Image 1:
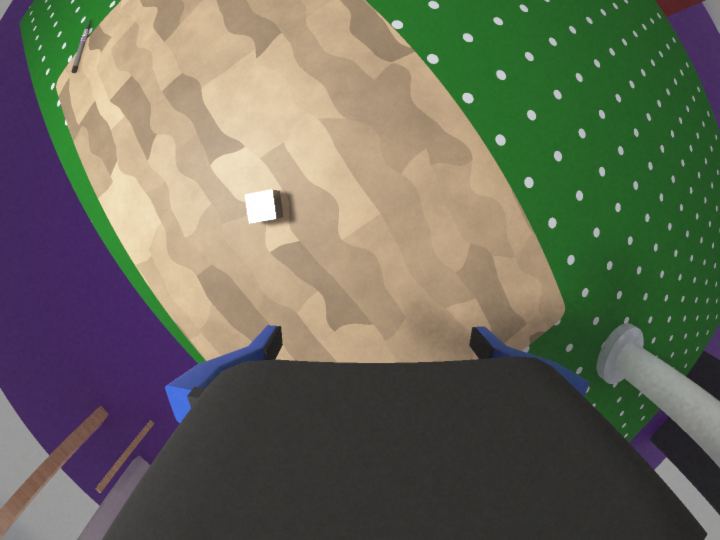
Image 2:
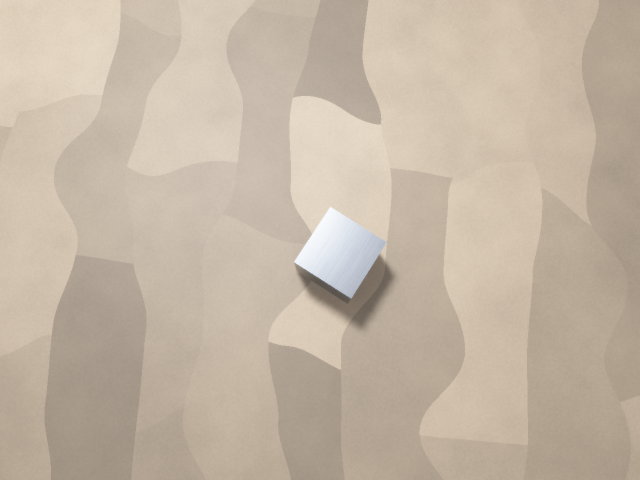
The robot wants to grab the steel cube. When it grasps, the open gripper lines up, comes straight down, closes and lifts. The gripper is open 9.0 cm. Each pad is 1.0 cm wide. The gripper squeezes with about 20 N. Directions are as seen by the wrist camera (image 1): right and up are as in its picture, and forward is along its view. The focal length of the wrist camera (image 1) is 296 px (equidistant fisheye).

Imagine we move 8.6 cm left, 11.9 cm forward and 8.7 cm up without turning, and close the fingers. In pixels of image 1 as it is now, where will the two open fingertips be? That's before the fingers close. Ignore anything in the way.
(227, 209) and (322, 207)

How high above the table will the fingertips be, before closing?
0.8 cm

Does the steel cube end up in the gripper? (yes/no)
yes
